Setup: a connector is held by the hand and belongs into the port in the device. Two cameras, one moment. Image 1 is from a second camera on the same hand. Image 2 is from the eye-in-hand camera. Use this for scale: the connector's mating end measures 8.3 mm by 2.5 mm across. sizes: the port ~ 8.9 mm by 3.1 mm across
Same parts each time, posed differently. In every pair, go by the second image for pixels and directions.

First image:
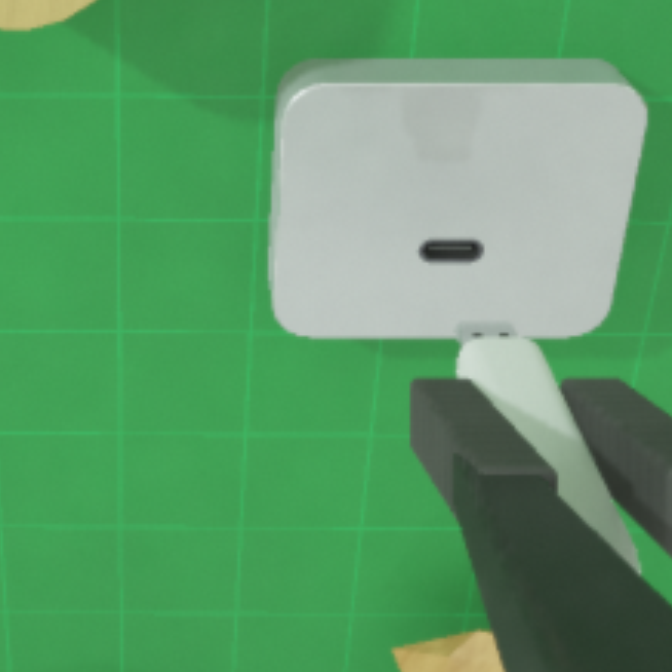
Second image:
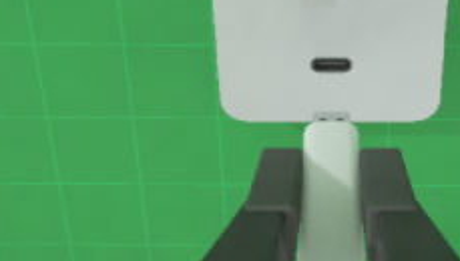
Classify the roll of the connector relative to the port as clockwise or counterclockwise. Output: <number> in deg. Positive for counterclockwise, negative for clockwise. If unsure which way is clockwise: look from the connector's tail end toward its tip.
0
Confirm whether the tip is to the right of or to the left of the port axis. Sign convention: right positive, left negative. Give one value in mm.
0.0
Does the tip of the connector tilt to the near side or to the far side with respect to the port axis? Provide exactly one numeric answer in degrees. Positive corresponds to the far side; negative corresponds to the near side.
0
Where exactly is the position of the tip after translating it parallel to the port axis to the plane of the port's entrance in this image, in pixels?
(331, 65)
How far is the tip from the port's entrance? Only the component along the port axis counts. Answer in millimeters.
19.1 mm

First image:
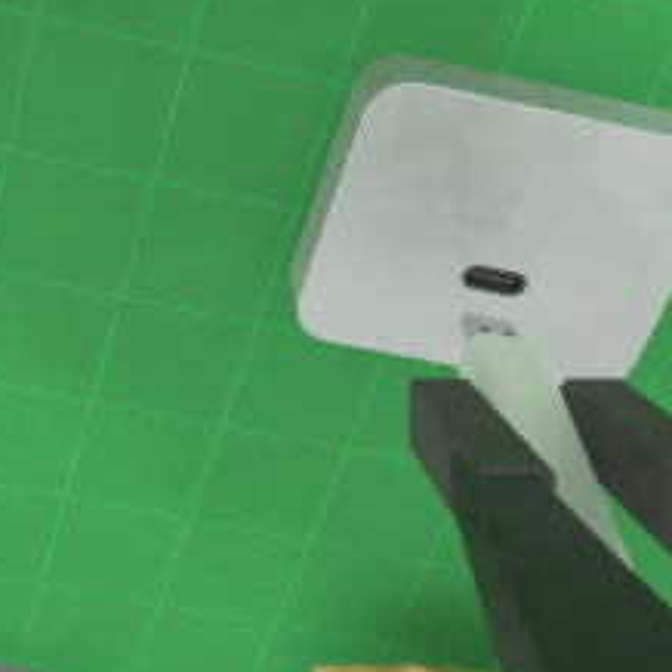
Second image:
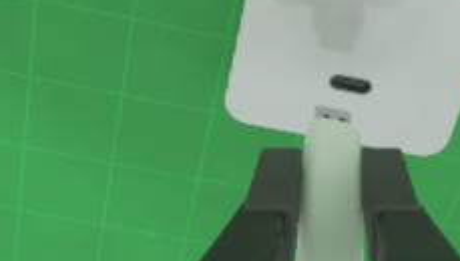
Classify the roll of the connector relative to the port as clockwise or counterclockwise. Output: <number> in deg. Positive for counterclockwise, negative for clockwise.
-2
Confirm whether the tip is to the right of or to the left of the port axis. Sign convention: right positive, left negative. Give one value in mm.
-3.9
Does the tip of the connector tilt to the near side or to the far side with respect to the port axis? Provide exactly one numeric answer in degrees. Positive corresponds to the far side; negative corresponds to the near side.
-2
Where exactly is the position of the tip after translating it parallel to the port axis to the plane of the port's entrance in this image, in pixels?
(333, 81)
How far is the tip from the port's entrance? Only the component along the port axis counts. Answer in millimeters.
10.7 mm

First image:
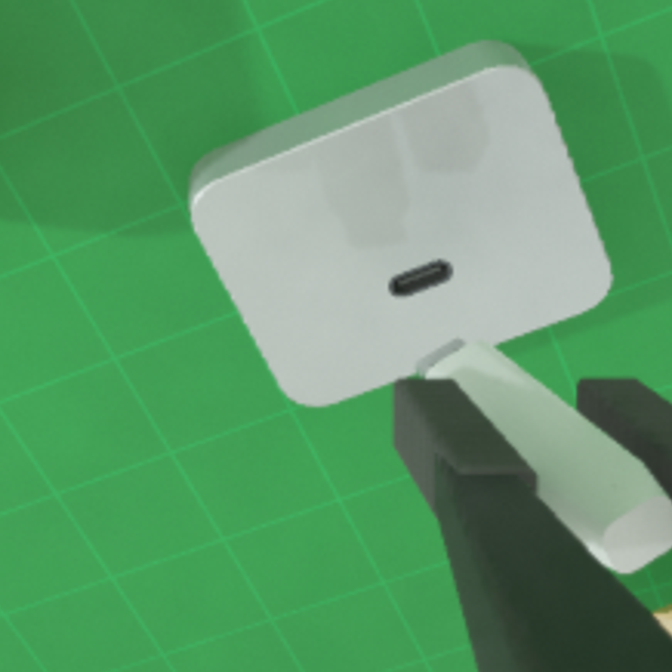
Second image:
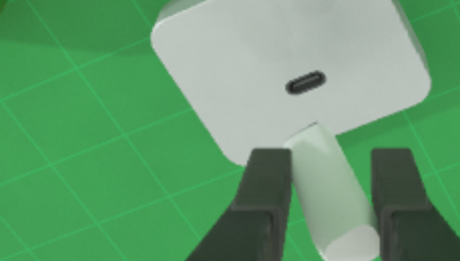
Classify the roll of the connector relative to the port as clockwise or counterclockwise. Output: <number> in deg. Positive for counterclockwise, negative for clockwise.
-1
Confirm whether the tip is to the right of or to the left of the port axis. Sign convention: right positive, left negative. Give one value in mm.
0.2
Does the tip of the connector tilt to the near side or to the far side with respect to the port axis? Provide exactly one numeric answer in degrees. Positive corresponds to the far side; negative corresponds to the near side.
17
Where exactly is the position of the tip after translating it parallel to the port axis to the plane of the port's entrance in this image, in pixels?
(306, 95)
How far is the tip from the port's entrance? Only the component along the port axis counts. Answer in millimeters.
13.8 mm
